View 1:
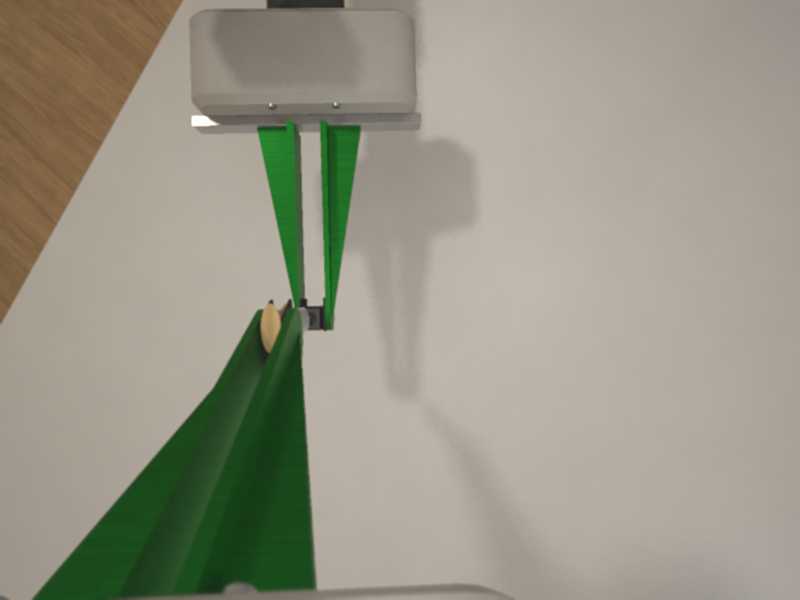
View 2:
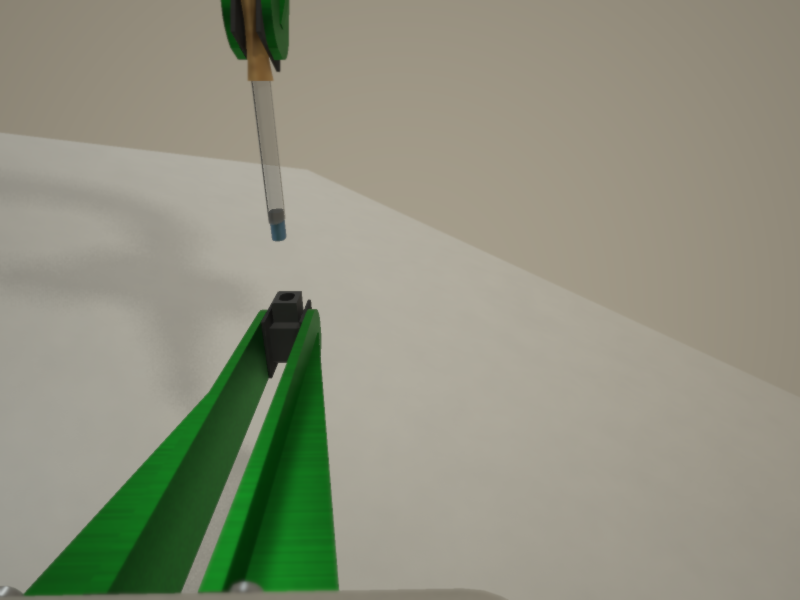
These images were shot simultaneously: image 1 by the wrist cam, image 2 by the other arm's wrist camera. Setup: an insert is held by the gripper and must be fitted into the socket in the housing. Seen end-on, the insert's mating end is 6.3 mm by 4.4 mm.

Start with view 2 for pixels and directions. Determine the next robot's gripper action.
It's lined up and straight, so slide it straight in.
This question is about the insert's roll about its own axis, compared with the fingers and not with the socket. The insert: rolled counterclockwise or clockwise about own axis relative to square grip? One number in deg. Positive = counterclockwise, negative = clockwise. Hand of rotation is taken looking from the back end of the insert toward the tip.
0
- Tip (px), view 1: [305, 320]
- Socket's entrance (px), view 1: [311, 318]
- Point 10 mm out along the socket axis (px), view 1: [308, 319]
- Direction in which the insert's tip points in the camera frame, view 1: [-0.04, 0.00, 1.00]
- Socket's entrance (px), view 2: [286, 296]
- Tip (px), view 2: [279, 238]
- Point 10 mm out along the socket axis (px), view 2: [283, 270]
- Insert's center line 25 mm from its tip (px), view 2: [270, 162]
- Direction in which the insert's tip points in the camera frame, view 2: [0.01, 0.91, 0.41]
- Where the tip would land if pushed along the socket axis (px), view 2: [286, 297]
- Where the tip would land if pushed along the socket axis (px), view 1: [311, 318]
